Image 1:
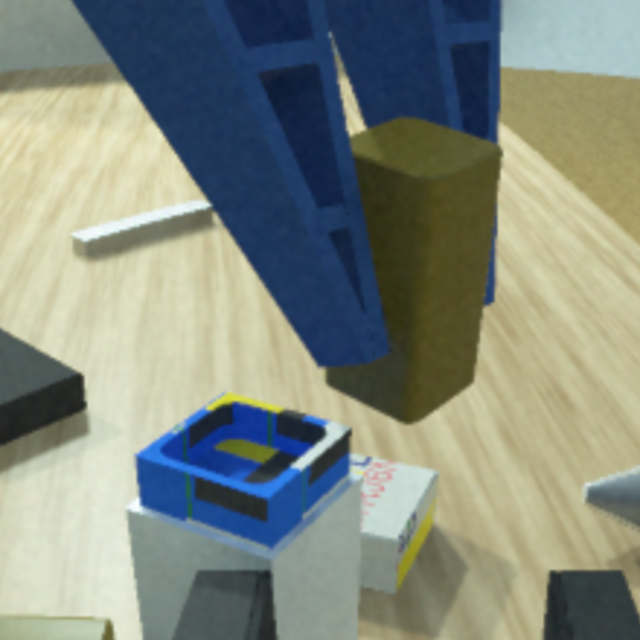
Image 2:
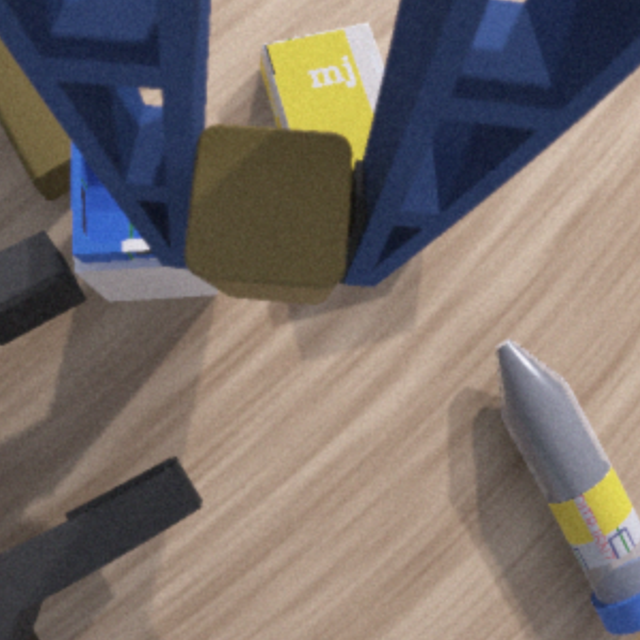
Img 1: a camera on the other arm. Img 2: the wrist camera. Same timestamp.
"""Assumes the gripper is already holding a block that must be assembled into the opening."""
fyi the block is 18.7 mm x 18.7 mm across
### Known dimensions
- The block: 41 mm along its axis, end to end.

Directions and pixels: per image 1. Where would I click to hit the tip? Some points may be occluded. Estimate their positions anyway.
(400, 381)

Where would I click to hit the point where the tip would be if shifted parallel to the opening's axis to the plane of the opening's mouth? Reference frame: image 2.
(277, 251)

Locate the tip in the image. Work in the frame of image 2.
(278, 247)

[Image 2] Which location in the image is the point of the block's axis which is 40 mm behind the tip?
(269, 205)

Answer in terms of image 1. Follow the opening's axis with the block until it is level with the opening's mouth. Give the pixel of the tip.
(399, 399)

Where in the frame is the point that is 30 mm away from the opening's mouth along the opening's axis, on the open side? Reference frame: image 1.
(240, 252)

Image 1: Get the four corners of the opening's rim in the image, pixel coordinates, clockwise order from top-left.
(151, 452), (228, 398), (335, 429), (263, 489)

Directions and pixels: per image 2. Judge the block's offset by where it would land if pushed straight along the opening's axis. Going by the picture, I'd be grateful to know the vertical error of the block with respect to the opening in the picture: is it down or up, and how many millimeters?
Down, 12 mm

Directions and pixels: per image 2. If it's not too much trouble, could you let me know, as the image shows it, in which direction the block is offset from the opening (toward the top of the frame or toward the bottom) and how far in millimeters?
Toward the bottom of the frame, 12 mm

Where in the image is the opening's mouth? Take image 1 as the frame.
(244, 440)

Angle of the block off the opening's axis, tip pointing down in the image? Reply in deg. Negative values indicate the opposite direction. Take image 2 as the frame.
-4.3

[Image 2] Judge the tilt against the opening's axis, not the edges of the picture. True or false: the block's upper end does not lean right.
true

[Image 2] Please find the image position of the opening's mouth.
(136, 186)

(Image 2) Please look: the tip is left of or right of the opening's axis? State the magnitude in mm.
Right, 25 mm

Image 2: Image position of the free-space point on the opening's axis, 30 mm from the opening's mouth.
(112, 126)

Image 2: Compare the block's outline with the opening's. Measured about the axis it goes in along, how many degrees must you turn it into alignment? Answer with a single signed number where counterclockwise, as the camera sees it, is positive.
+10.5 degrees

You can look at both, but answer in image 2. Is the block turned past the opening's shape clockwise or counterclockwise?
clockwise
